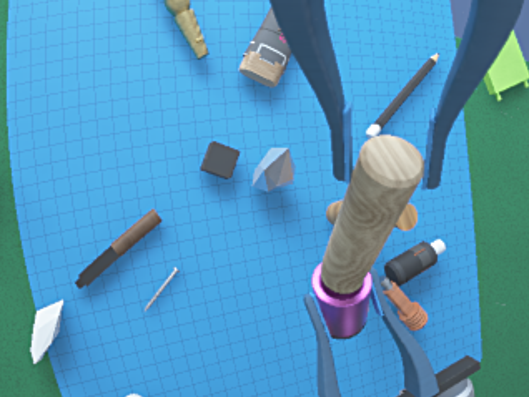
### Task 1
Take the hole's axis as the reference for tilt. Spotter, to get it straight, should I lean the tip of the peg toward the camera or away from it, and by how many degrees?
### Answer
Toward the camera, 8°

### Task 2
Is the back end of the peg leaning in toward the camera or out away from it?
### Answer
toward

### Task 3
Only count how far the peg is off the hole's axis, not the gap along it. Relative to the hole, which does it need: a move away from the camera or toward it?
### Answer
away

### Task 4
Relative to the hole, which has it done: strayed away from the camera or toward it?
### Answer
toward

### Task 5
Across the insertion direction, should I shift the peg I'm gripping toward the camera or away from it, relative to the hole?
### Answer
I should shift it away from the camera.

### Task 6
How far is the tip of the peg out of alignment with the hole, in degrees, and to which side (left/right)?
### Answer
10 degrees, left
